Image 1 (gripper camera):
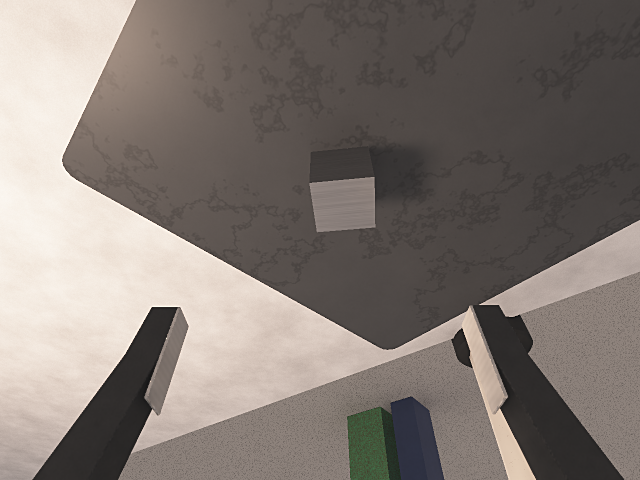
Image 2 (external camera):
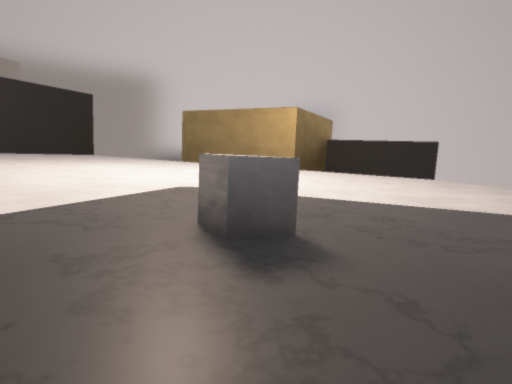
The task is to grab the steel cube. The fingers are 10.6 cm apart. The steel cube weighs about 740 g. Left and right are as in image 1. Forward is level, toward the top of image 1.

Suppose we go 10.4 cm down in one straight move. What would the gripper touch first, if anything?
Nothing
